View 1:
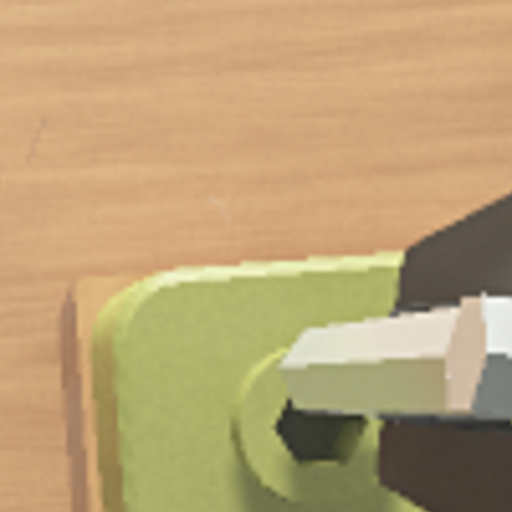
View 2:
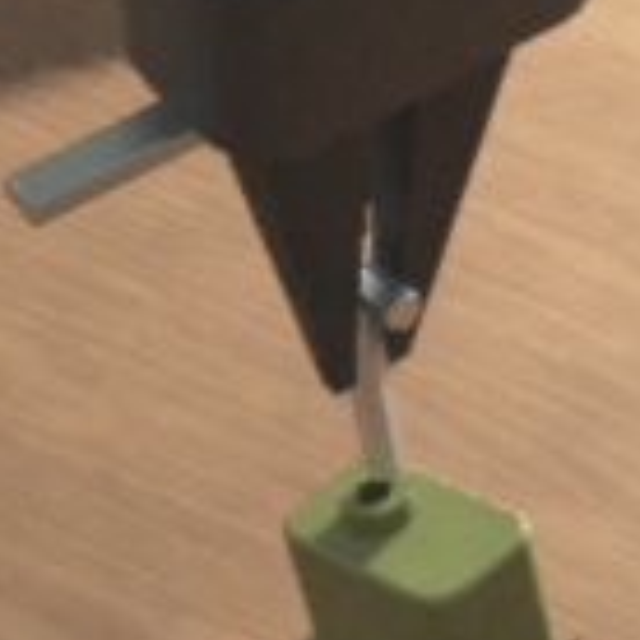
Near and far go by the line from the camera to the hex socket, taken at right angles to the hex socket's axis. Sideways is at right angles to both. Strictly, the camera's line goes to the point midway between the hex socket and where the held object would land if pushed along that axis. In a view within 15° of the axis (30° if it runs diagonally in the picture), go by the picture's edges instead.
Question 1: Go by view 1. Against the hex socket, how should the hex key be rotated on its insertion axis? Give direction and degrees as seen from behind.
Anticlockwise 11°
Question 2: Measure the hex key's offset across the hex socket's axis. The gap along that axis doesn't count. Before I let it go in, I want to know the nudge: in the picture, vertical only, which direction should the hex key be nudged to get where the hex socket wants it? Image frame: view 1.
Down
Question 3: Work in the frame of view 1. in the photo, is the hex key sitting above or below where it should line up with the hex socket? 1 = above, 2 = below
1
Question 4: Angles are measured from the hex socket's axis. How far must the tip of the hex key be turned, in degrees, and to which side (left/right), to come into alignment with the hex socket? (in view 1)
4 degrees, right
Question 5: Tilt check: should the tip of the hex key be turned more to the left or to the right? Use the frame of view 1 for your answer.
right
